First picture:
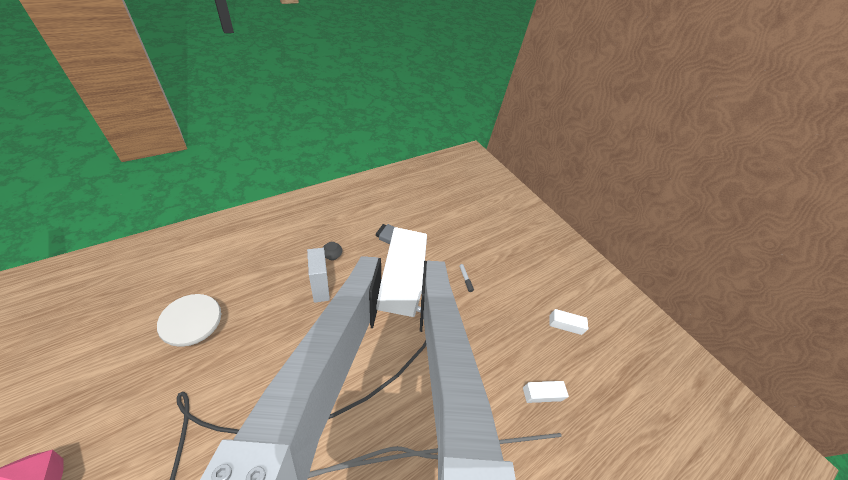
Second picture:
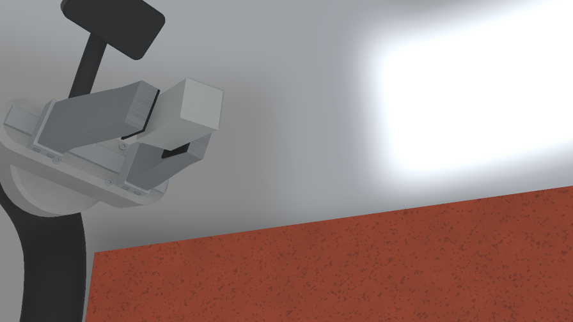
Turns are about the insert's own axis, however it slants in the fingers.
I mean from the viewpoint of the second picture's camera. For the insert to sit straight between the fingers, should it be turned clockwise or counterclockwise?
clockwise

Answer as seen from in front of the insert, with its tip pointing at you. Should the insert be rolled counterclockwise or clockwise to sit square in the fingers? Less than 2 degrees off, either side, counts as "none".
clockwise

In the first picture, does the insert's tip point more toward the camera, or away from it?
away

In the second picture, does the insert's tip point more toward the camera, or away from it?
toward

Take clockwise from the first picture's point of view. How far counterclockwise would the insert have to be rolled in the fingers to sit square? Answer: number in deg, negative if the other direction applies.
10

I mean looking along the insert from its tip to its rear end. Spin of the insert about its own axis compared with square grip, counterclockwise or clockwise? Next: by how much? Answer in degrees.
10 degrees counterclockwise
